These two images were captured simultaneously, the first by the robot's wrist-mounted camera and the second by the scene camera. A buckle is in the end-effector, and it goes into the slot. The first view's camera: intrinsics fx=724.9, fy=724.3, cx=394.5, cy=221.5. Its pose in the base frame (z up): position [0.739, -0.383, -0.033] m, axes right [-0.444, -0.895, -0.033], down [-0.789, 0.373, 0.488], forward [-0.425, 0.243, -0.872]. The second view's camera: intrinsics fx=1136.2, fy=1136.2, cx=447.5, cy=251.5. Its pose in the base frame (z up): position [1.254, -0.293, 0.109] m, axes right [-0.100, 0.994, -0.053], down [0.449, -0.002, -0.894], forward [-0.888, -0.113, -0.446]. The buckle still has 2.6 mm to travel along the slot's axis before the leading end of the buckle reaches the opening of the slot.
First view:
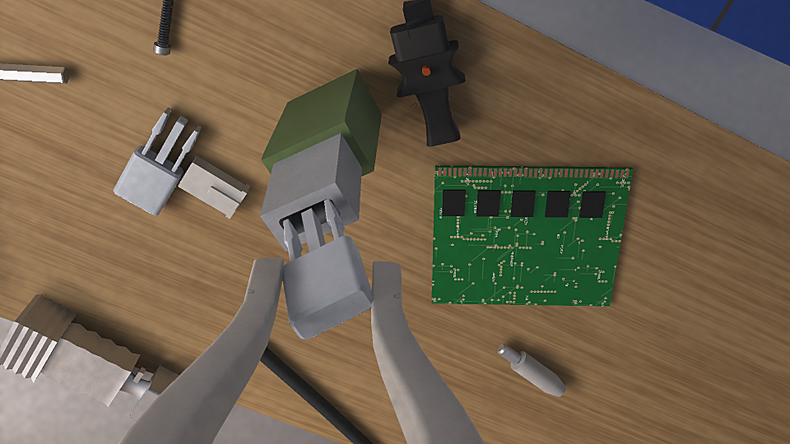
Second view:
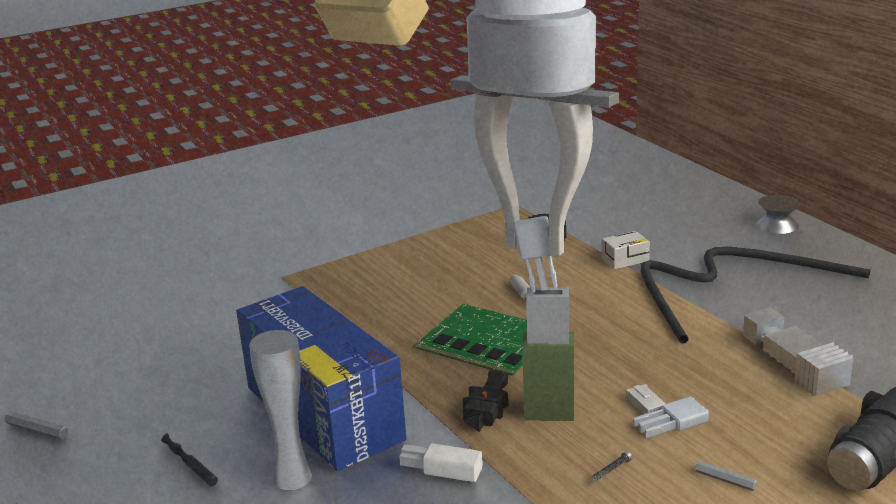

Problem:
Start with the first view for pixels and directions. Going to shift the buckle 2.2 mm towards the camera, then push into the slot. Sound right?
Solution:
Not yet. That move goes the wrong way. Swing the buckle's tail end 12° left and 3° away from the camera, pivoting on its tip. Turn it 3° counterclockwise, as seen from its tail end. Move the buckle 2.2 mm away from the camera. Then slide it straight in.

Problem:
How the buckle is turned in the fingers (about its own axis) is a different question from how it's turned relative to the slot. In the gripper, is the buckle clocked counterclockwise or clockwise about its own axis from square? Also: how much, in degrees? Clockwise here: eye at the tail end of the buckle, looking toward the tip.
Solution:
26° counterclockwise

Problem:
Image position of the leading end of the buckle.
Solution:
[310, 216]

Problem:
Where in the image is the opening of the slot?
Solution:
[309, 218]

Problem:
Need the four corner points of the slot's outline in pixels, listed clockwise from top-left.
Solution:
[277, 220], [330, 197], [342, 215], [289, 238]

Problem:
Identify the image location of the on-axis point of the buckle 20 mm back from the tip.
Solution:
[319, 257]

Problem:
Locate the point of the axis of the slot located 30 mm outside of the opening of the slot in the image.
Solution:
[298, 283]

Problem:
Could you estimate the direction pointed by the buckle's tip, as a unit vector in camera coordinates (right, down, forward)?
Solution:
[-0.22, -0.54, 0.81]

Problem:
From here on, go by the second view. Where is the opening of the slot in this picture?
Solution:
[547, 292]

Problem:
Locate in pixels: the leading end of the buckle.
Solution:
[545, 289]

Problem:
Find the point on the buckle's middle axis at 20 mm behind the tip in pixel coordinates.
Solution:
[538, 257]

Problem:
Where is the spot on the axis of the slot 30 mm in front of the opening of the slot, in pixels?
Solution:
[547, 244]

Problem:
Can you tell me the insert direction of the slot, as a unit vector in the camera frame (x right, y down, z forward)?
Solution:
[0.04, 0.93, 0.36]

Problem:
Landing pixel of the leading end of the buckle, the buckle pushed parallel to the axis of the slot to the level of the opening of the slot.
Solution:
[545, 293]

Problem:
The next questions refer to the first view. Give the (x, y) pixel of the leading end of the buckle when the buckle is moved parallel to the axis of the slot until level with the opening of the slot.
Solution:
[311, 211]
